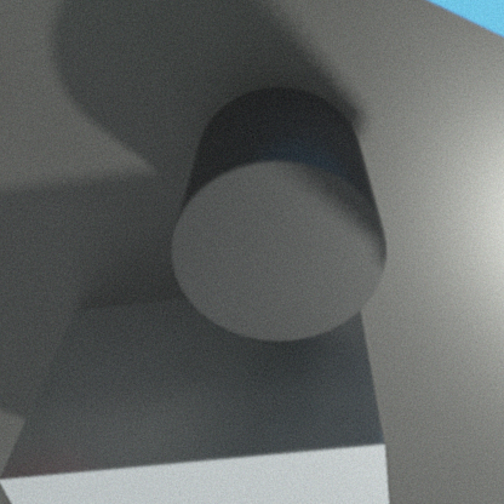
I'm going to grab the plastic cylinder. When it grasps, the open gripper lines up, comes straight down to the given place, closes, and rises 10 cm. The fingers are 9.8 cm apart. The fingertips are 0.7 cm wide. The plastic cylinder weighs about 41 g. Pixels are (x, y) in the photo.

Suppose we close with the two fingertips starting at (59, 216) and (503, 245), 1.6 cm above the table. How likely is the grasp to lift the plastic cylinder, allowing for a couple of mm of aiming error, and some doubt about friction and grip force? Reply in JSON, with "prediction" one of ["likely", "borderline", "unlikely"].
{"prediction": "likely"}
